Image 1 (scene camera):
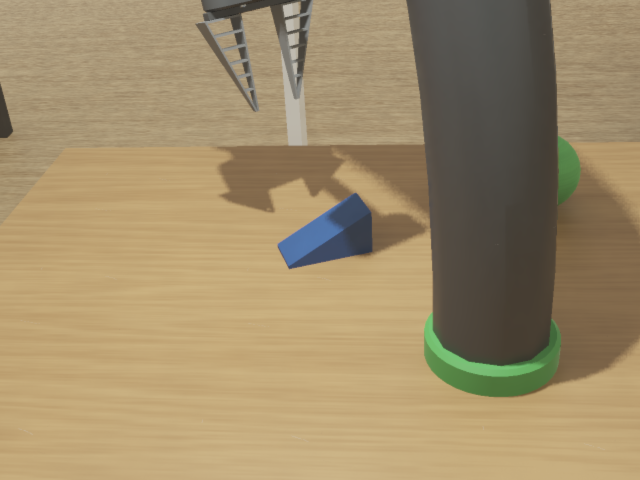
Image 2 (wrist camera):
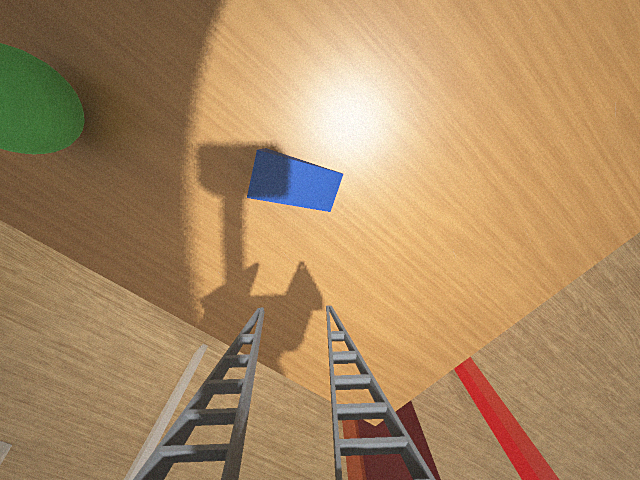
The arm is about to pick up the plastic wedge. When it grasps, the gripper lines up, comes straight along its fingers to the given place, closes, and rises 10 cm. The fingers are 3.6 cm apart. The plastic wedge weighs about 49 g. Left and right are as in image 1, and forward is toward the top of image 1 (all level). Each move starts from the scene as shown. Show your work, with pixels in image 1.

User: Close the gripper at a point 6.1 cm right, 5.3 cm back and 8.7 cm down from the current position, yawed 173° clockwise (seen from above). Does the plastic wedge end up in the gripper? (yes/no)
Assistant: Open fingertips: (342, 235) and (374, 218)
Their height above the table: 2.5 cm
Way in: clear.
The fingers overlap it by 1.4 cm from their tips.
They only catch its edge, so the first finger pushes it aside.
Answer: no

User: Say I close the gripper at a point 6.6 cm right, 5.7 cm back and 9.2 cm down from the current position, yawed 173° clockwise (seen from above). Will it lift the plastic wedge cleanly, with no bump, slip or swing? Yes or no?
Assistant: Open fingertips: (348, 242) and (379, 226)
Their height above the table: 2.0 cm
Way in: clear.
The fingers overlap it by 1.2 cm from their tips.
They meet a corner or a slope.
That's too steep for friction to hold.
Answer: No
